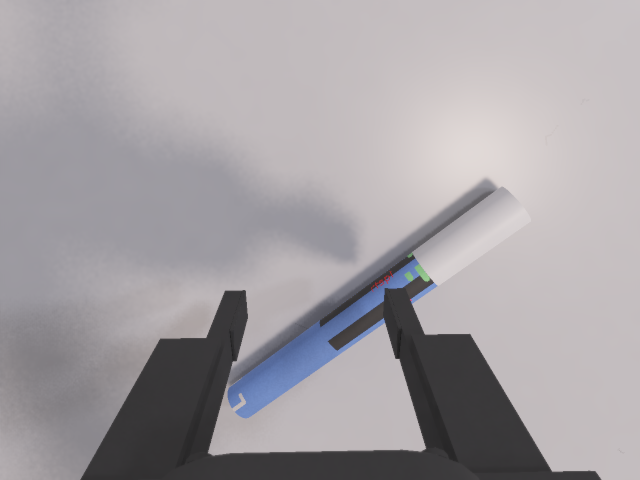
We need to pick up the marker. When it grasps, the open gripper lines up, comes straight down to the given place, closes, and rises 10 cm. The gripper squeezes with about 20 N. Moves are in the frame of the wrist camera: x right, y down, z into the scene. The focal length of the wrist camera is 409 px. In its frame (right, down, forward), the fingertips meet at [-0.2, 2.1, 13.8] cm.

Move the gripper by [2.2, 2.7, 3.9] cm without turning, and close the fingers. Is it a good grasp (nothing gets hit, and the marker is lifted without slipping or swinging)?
No.

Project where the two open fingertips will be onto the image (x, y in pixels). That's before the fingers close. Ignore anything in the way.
[313, 353] and [419, 351]
